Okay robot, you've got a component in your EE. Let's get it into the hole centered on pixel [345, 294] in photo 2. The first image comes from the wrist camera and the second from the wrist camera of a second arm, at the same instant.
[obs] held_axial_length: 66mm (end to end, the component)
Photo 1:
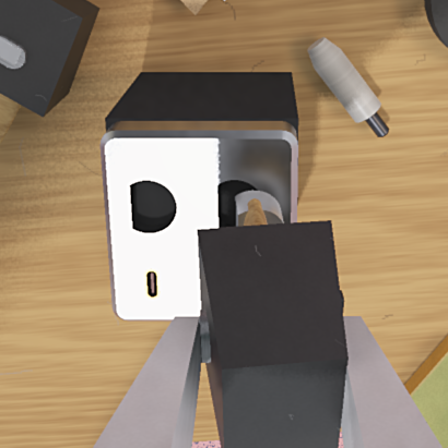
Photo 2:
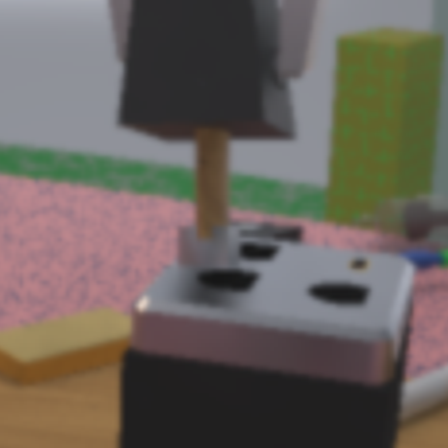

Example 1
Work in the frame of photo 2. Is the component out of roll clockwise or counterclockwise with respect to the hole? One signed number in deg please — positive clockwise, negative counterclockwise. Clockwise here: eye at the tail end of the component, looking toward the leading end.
0
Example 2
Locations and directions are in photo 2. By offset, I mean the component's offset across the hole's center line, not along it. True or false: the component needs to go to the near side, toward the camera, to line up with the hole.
True
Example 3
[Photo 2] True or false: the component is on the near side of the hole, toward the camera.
False
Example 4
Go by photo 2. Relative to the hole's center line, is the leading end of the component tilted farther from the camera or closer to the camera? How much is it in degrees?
Closer, 15 deg
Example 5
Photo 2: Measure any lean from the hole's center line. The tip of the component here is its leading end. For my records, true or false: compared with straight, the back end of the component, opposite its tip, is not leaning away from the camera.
False
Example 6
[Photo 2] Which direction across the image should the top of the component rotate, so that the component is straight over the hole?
Right
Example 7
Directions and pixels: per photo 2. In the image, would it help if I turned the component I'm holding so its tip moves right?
No
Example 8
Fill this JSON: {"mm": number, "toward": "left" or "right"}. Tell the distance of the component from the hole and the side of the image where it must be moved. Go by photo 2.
{"mm": 29.4, "toward": "right"}
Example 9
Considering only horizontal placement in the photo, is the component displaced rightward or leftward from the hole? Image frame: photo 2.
It's displaced leftward.
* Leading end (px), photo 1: [252, 212]
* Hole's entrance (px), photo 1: [147, 207]
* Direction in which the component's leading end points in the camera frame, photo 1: [-0.12, -0.52, 0.85]
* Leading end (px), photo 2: [213, 266]
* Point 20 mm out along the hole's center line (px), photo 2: [353, 203]
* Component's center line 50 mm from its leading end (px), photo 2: [210, 41]
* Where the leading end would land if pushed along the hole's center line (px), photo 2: [213, 276]
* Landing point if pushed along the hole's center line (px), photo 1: [252, 208]
